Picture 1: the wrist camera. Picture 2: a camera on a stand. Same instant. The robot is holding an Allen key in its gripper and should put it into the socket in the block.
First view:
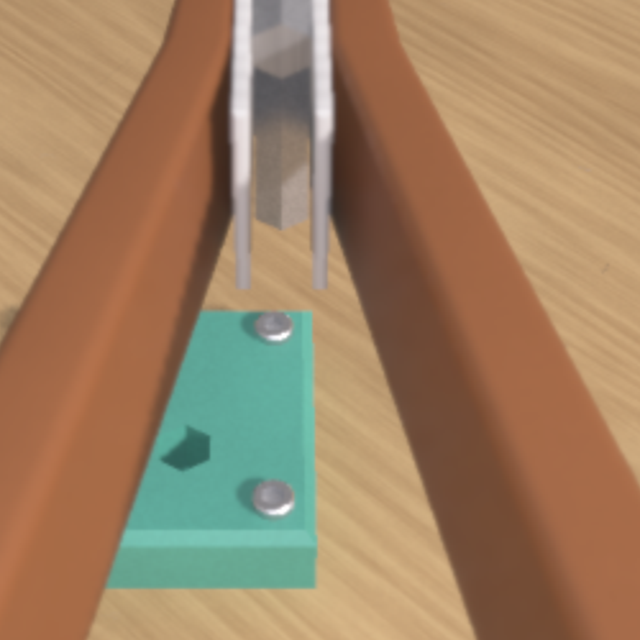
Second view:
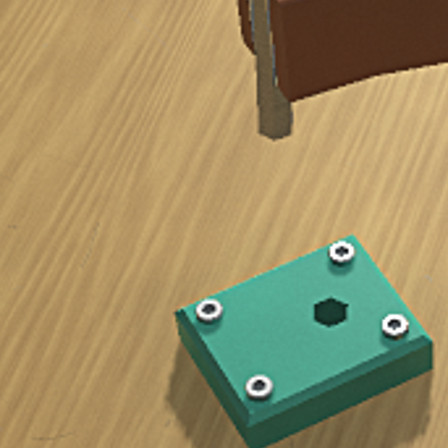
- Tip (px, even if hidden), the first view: (281, 210)
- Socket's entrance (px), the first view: (184, 447)
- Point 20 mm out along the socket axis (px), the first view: (178, 342)
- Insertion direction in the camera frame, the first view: [0.00, 0.79, 0.61]
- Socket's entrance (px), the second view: (330, 312)
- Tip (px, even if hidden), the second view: (275, 129)
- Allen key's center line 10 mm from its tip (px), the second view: (274, 87)
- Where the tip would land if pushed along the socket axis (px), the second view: (293, 273)
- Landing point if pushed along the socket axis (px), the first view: (281, 437)

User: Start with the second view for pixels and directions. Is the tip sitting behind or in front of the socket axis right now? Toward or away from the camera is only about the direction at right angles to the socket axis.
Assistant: Behind

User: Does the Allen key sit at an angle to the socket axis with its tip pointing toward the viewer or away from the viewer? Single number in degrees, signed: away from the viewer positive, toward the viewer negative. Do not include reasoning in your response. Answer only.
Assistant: -2

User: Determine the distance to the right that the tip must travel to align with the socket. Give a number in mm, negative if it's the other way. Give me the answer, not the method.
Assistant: +6.6

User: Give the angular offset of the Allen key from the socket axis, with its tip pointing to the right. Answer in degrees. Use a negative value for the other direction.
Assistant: -4

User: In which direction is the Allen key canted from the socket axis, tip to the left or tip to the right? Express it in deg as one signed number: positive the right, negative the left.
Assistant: -4
